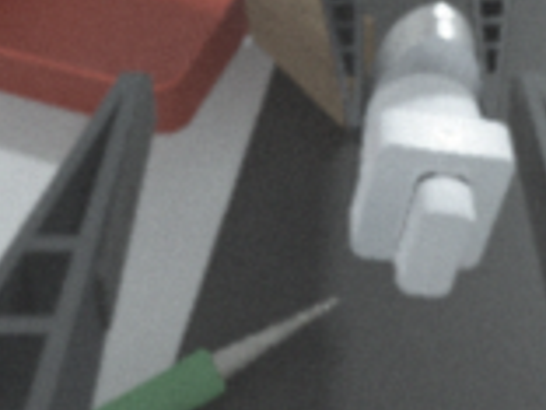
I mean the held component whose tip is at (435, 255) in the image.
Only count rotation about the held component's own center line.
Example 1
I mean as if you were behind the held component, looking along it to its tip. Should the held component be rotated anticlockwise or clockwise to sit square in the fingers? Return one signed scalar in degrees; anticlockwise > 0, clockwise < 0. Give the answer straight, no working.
-14
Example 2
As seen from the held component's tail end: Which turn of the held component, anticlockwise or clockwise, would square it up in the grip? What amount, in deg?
14 degrees clockwise
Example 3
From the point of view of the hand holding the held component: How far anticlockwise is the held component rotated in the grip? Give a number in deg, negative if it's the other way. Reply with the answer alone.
14
